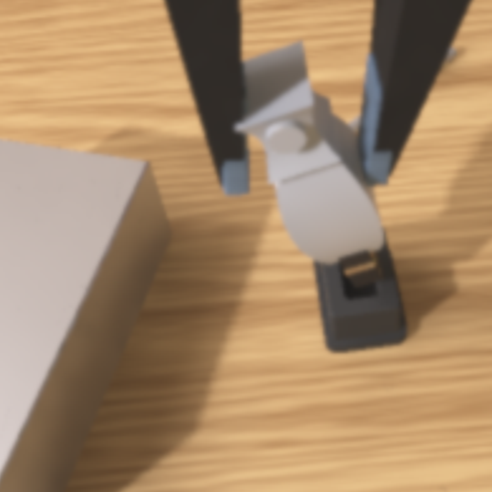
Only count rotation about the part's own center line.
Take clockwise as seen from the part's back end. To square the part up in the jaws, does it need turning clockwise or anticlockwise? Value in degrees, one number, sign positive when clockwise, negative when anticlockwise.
0
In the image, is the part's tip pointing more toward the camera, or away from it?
away
